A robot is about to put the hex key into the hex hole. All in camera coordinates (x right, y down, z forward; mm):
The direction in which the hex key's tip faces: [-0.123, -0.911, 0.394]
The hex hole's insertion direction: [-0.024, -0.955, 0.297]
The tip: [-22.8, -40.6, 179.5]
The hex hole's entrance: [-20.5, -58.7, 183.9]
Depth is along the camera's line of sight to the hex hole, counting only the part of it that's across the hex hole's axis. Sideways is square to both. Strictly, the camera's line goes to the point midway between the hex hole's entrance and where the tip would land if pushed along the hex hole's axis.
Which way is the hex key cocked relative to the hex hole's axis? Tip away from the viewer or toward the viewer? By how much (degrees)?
Away, 7°
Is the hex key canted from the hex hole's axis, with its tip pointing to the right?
No
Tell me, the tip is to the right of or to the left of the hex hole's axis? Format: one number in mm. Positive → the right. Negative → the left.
-2.6
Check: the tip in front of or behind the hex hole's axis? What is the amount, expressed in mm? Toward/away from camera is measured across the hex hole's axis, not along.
Behind, 1.5 mm
